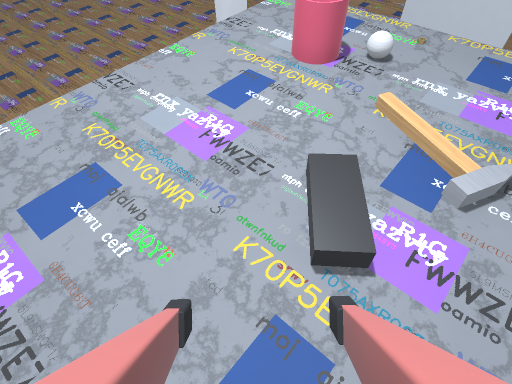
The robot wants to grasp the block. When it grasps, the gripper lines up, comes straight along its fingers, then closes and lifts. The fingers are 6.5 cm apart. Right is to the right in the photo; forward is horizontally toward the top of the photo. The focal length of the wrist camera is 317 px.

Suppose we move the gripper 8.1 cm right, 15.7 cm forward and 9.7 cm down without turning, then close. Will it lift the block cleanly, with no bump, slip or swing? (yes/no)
yes

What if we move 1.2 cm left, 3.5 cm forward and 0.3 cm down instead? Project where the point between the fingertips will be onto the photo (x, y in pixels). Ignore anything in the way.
(237, 251)

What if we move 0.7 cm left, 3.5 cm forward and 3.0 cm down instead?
(248, 273)
